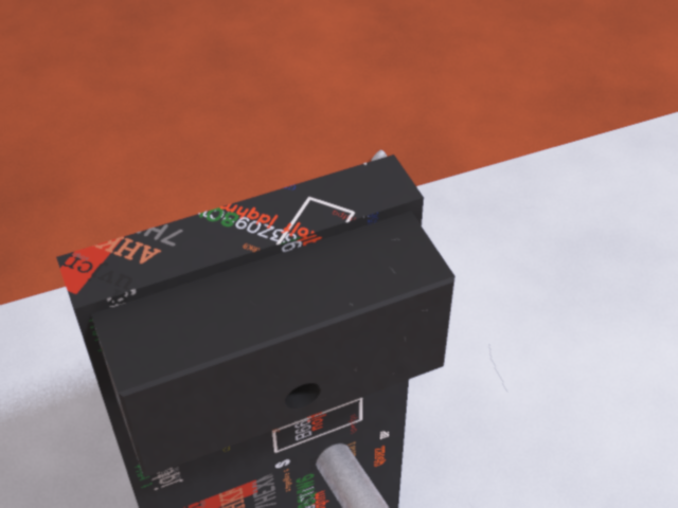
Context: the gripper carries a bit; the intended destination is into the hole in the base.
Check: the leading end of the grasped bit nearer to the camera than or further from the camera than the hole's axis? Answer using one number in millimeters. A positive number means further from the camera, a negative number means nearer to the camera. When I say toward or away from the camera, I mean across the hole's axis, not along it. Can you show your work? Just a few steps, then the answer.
Leading end at x=331, y=454, hole at x=302, y=396
Gap along the axis ≈ 15.5 mm
Pushed straight in, it lands at x=302, y=396
Its miss has a component of 0.2 px further from the camera
Scale that way ≈ 2.47 px/mm
Offset = 0.2 / 2.47 = 0.1 mm
Answer: 0.1
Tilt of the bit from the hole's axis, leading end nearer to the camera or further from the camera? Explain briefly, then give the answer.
Leading end at x=331, y=454
10 mm back along its center line: x=354, y=490
If it were straight, that would be at x=350, y=495
The difference has a component of 2.2 px nearer to the camera
At about 2.23 px/mm, that's 2.2 / 2.23 = 1.0 mm
Its rear end leans asin(1.0 / 10) = 6° that way, so its leading end points further from the camera
Answer: further
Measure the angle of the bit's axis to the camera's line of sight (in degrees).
57
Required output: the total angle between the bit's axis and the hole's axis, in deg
8
